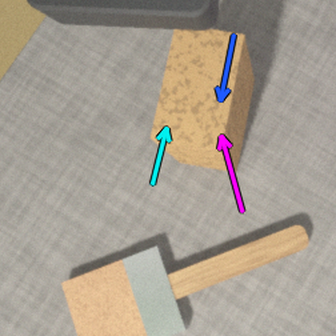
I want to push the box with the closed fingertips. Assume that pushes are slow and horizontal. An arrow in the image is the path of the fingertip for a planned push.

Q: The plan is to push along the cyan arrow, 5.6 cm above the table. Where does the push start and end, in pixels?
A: From (152, 183) to (166, 128)

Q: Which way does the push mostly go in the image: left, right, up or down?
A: up

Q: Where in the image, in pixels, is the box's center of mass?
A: (209, 105)

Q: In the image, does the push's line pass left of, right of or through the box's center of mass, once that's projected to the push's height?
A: Left of it

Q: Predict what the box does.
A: It slides, and turns clockwise by about 10° (seen from above).
